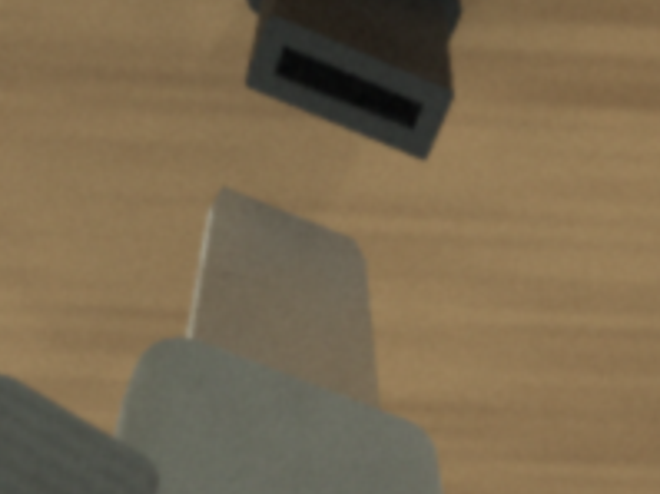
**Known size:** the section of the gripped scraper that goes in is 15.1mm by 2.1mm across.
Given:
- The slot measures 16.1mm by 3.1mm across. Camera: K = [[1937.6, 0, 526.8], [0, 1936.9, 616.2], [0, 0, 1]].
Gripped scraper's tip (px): [287, 217]
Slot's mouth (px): [350, 89]
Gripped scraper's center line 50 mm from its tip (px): [282, 392]
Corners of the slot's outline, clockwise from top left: [285, 46], [424, 105], [413, 131], [274, 73]
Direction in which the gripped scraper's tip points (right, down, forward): [-0.10, -0.45, 0.89]
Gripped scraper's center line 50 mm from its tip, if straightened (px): [259, 452]
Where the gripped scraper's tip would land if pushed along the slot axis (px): [297, 132]
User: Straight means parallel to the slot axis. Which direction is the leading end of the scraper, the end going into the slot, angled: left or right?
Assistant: left
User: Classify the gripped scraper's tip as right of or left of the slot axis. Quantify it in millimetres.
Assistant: Left, 5.2 mm
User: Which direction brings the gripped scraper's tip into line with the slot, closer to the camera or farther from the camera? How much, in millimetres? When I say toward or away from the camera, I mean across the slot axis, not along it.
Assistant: Closer, 5.4 mm
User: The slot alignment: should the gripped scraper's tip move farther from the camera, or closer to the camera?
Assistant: Closer
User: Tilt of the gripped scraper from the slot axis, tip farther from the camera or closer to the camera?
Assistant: Farther
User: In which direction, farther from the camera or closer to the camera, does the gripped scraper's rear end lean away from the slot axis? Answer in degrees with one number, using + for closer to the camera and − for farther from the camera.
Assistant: 6
